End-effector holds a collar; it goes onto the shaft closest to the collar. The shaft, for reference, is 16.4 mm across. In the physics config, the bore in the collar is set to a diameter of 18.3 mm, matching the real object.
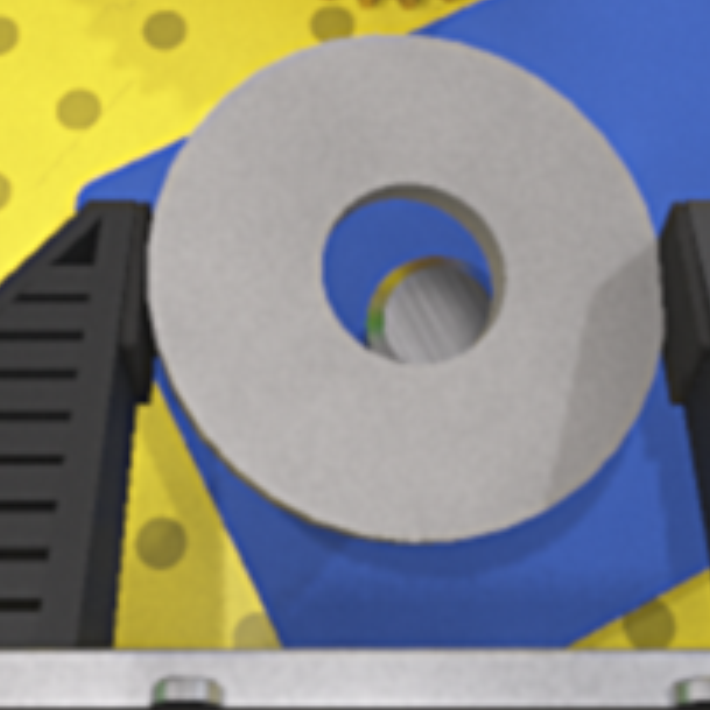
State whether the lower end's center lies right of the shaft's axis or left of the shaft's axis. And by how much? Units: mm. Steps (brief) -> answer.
Lower end at (404, 285), shaft at (440, 320)
Gap along the axis ≈ 12.1 mm
Pushed straight on, it lands at (398, 317)
Its miss has a component of 42.0 px left
Scale that way ≈ 9.08 px/mm
Offset = 42.0 / 9.08 = 4.6 mm
Answer: 4.6 mm left
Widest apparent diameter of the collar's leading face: 507 px
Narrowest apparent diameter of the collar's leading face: 474 px
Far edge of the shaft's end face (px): (454, 268)
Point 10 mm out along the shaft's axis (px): (449, 294)
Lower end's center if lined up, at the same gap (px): (451, 288)
